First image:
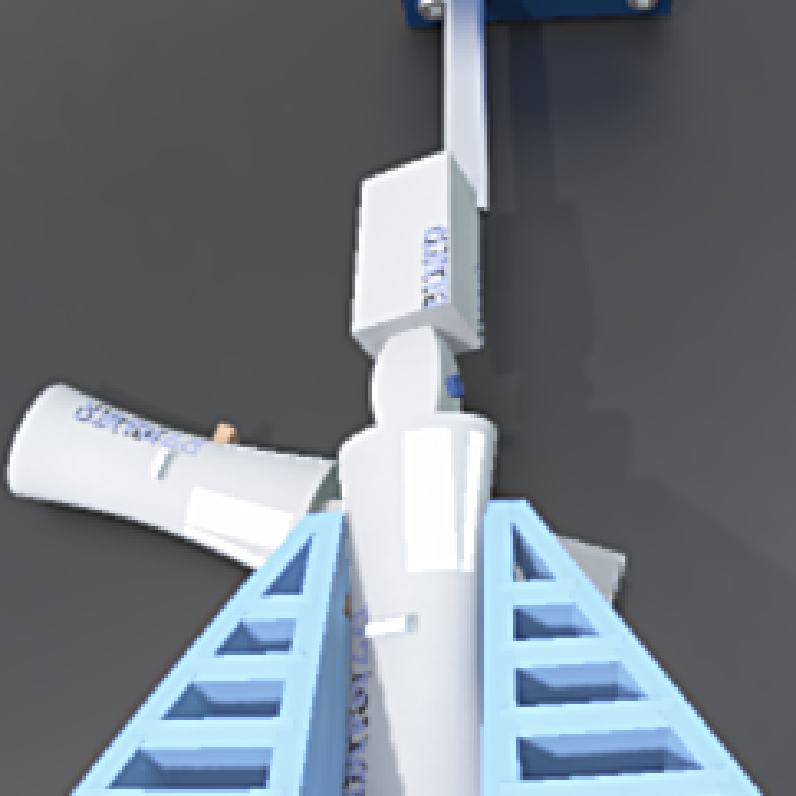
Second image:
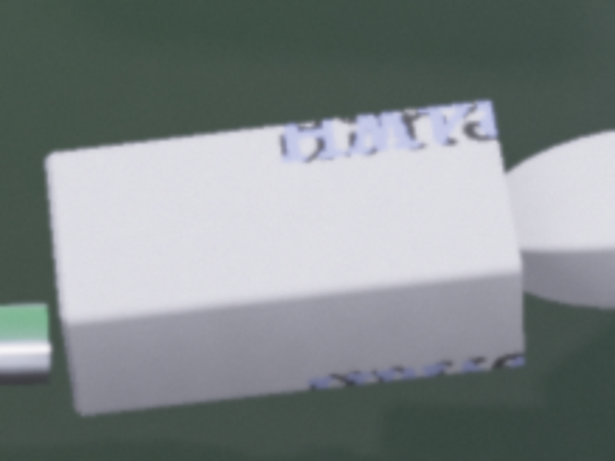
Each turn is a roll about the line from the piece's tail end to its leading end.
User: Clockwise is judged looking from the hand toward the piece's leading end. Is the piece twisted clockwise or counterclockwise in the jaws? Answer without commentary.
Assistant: counterclockwise
